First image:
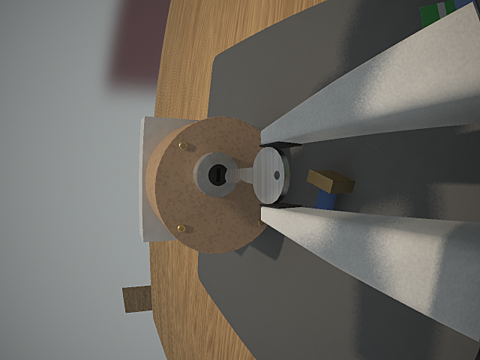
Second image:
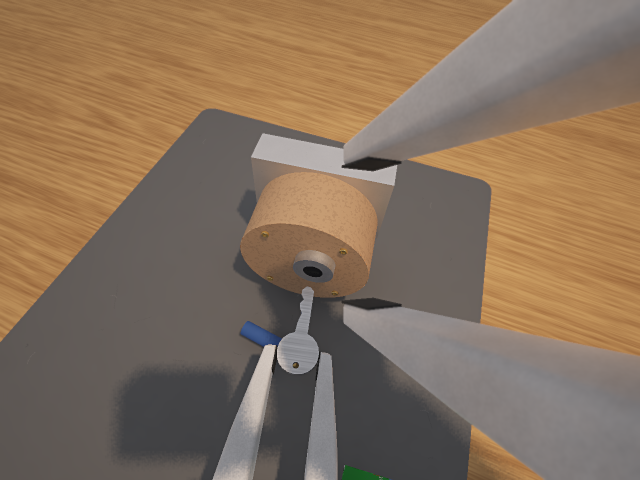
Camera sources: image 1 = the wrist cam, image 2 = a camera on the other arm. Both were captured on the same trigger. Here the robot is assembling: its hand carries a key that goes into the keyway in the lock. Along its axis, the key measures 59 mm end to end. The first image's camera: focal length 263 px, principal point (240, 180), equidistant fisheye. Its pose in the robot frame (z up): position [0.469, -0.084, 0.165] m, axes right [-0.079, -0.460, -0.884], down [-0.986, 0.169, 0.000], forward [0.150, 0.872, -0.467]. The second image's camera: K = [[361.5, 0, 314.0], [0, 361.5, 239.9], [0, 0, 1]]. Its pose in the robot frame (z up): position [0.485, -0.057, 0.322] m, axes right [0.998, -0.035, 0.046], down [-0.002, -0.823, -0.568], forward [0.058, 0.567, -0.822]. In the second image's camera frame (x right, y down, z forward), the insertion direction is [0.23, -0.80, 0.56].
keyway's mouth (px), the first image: (218, 175)
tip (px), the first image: (226, 176)
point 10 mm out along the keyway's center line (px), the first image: (224, 176)
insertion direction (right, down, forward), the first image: [-0.46, -0.09, 0.88]
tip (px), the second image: (308, 287)
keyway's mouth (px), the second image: (312, 271)
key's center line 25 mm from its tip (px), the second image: (303, 321)
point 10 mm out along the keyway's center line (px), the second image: (309, 283)
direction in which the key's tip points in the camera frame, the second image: [0.14, -0.81, 0.57]
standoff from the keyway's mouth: 1.28 cm
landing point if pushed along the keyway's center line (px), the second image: (312, 271)
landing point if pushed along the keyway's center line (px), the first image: (218, 175)

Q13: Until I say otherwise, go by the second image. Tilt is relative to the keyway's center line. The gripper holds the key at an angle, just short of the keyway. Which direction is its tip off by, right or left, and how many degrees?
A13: Left, 5.3 degrees

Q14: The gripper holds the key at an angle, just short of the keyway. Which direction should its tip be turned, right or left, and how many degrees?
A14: Right, 5.3 degrees
